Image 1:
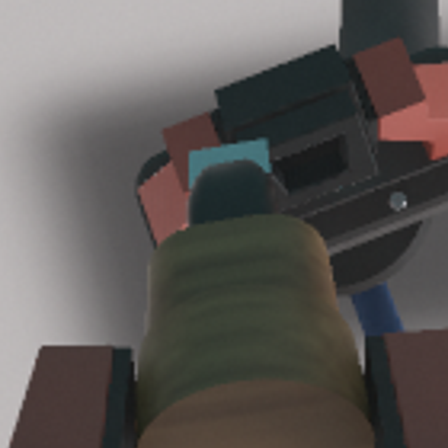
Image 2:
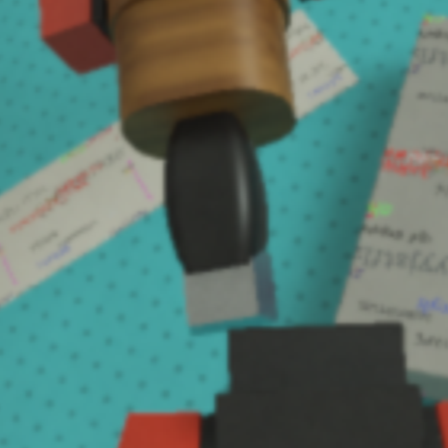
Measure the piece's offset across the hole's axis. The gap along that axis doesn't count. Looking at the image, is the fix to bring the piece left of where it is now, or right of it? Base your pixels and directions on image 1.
The fix is to bring it right.
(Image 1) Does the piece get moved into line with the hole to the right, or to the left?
right
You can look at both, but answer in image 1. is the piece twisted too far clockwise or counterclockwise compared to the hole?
clockwise
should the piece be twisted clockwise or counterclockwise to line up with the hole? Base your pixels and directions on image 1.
counterclockwise
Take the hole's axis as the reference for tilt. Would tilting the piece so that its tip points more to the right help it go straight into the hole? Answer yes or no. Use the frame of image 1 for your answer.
no
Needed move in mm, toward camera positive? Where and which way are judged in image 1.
-9.5 mm
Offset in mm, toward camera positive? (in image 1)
9.5 mm
